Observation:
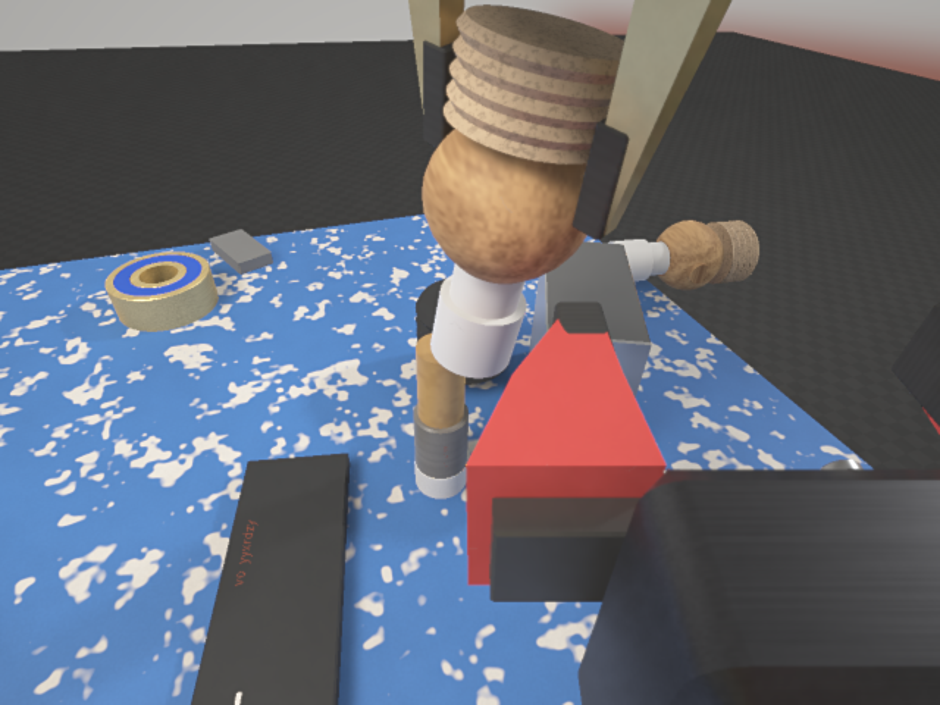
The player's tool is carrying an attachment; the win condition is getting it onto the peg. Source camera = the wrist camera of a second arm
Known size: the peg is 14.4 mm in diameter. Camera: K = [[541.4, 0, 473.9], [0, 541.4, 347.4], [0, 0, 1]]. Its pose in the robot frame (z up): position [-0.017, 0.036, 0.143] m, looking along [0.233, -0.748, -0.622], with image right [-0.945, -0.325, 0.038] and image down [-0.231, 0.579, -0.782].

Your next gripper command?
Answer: Swing the attachment's rear end 9° to the left and 4° further from the camera, pivoting on its leading end. Move the attachment 8.1 mm to the left and 8.8 mm further from the camera. Then slide it straight on.

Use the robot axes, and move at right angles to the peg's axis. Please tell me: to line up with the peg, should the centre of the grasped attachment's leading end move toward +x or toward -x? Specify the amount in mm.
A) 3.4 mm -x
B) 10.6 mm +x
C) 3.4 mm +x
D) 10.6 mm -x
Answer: B

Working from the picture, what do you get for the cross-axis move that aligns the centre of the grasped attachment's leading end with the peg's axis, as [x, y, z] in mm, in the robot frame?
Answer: [10.6, -5.5, 0.0]

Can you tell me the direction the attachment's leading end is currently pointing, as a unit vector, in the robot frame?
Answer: [0.16, -0.01, -0.99]

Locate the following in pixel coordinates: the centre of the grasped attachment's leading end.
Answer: [470, 349]

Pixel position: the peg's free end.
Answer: [441, 347]

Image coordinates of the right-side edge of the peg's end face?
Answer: [466, 348]

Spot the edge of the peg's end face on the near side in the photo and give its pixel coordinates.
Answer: [440, 363]

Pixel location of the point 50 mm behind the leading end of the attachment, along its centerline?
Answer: [515, 170]

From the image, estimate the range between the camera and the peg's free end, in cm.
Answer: 15.4 cm

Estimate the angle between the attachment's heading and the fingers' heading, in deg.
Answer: 11°

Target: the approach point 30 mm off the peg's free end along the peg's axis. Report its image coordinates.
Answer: [441, 253]

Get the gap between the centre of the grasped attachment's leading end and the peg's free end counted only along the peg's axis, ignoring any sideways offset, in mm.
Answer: 6.4 mm

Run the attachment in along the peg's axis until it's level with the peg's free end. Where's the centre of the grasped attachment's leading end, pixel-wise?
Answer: [469, 368]
